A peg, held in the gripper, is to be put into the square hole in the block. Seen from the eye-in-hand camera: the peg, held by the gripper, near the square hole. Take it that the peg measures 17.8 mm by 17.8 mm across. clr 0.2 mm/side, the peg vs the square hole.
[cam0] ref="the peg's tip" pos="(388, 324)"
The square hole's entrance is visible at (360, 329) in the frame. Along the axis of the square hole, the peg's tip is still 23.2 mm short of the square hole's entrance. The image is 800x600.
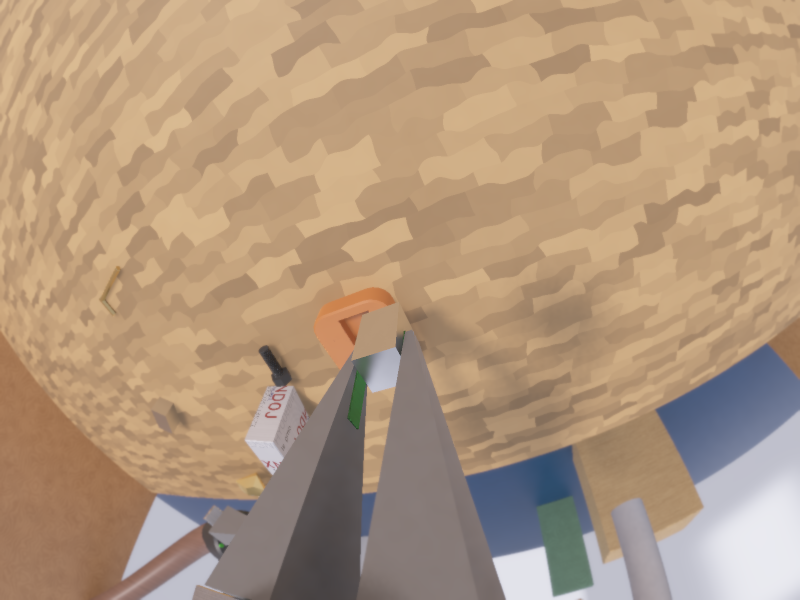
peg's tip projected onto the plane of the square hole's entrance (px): (391, 297)
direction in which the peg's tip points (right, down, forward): [0.04, -0.50, 0.87]
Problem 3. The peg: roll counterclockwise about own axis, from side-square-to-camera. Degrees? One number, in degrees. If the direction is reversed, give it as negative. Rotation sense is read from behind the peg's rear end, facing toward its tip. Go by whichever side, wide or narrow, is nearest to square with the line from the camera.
+30
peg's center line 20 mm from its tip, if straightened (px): (385, 353)
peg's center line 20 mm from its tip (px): (385, 352)
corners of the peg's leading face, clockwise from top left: (362, 314), (399, 301), (414, 333), (379, 344)
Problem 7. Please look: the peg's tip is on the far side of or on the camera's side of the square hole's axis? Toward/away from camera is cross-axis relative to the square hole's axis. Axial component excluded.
camera's side
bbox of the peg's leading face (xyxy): [362, 301, 414, 344]
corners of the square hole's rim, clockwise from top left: (338, 321), (368, 310), (382, 336), (353, 345)
